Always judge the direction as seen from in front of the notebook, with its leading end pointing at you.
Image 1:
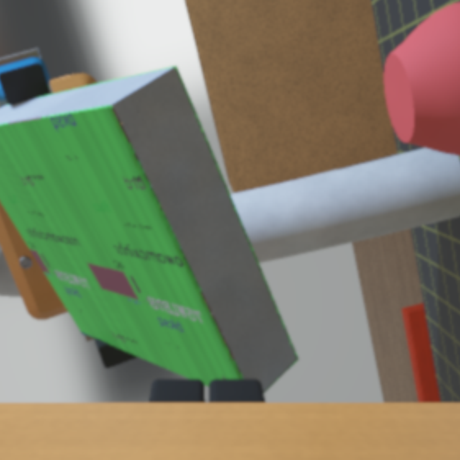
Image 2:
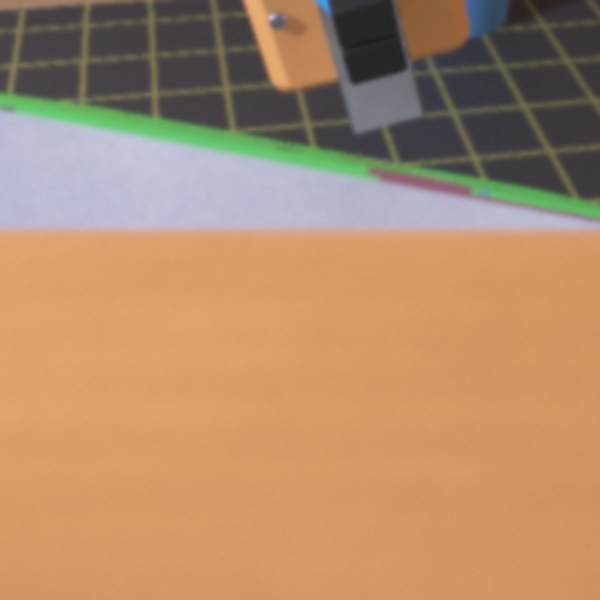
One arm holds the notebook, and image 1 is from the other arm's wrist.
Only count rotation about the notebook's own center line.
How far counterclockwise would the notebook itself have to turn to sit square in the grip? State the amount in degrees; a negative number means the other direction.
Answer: -10.6
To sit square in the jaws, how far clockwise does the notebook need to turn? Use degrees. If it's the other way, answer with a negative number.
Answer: 10.6
